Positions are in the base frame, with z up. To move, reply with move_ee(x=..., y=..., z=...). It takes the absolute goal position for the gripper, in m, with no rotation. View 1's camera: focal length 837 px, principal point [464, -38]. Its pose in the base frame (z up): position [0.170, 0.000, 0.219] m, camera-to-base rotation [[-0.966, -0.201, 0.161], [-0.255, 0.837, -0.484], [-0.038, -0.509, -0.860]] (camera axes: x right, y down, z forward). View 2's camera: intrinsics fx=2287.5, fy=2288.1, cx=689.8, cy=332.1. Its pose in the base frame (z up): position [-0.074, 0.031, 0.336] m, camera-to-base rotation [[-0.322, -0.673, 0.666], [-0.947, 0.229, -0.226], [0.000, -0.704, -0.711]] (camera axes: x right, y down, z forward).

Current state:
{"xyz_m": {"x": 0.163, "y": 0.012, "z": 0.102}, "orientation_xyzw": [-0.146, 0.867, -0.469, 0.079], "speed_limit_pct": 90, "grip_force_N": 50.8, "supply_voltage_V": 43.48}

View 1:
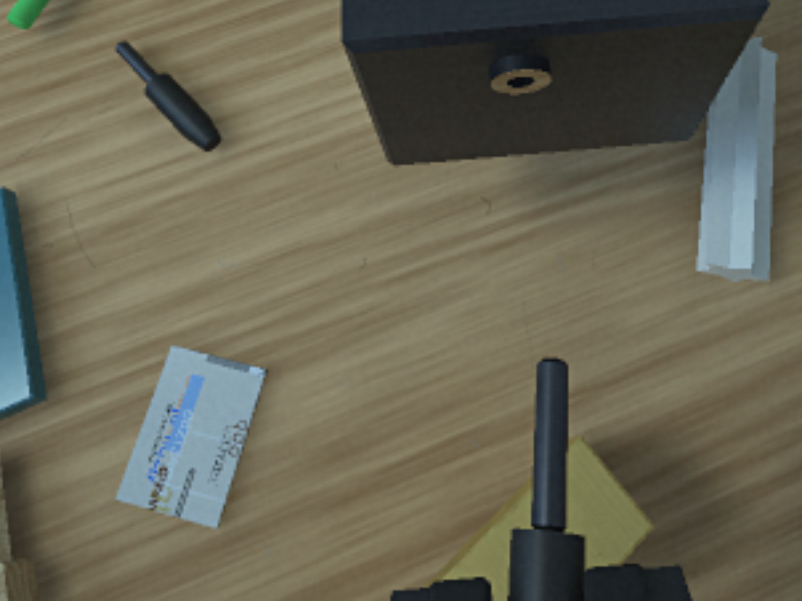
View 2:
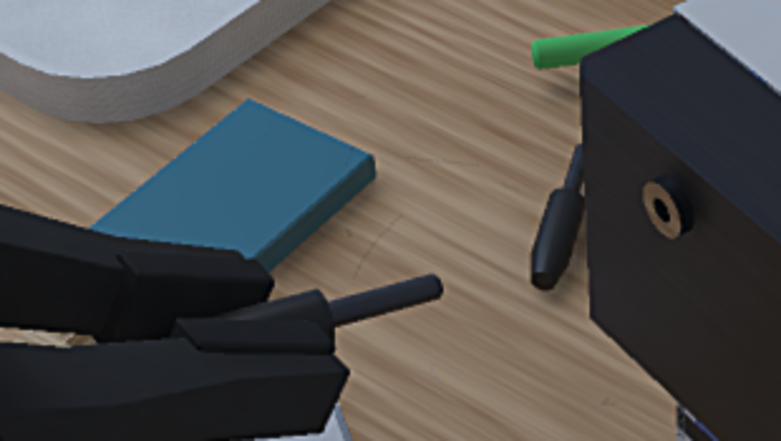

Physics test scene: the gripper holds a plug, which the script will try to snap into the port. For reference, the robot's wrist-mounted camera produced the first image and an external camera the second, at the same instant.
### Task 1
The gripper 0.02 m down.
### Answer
move_ee(x=0.163, y=0.012, z=0.082)

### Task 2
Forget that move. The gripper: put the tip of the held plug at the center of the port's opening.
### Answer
move_ee(x=0.176, y=-0.027, z=0.095)
